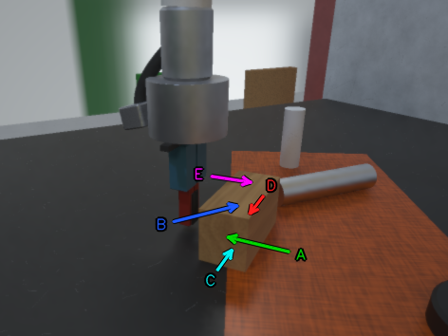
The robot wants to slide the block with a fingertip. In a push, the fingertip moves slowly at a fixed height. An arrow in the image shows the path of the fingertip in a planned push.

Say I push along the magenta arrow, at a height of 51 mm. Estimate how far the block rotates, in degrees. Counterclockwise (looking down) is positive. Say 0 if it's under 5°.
-23
